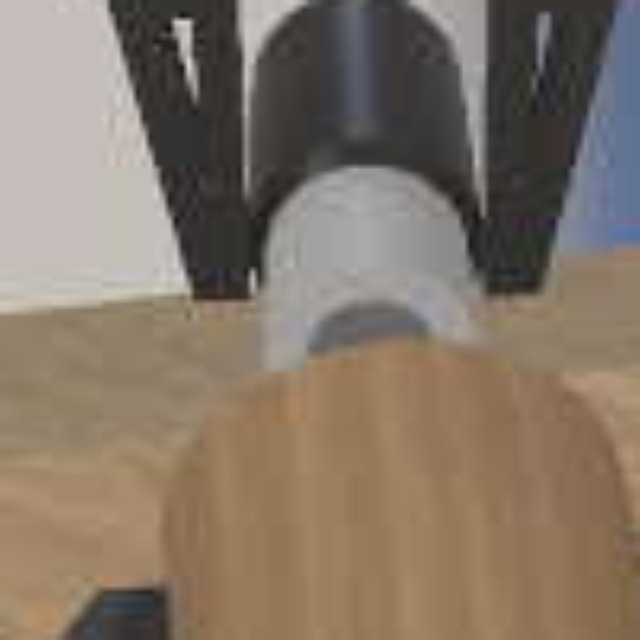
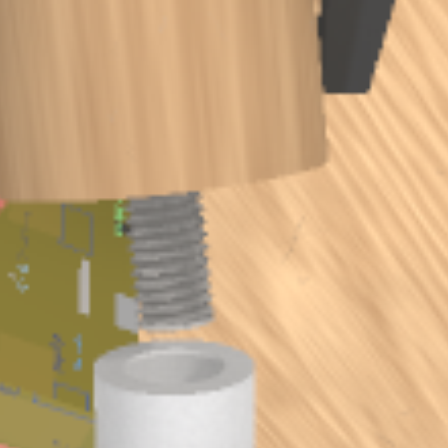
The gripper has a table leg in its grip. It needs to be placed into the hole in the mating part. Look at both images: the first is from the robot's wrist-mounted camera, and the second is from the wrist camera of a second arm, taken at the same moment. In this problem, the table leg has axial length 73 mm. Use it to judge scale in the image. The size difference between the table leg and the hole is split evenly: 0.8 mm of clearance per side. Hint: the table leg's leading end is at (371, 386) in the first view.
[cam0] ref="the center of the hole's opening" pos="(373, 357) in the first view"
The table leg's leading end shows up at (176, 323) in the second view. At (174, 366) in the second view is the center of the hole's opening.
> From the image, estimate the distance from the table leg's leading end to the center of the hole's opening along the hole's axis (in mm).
5 mm

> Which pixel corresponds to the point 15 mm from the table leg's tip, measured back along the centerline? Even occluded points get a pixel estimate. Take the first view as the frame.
(395, 523)

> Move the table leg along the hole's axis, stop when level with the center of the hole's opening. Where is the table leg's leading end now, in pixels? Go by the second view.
(177, 367)

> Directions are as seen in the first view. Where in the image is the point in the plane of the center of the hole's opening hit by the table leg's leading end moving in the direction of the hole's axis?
(369, 353)

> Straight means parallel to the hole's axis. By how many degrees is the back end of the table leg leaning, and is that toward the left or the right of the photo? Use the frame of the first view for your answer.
4°, toward the right.

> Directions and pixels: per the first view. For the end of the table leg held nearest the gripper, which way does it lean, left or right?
right

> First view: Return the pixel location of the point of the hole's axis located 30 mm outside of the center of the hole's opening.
(387, 598)

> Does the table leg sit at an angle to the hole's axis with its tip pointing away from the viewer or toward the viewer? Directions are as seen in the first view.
toward

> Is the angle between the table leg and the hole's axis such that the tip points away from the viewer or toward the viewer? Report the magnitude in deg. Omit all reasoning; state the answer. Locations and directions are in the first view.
toward, 8 degrees

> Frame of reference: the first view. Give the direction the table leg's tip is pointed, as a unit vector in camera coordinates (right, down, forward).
[-0.15, -0.66, 0.74]
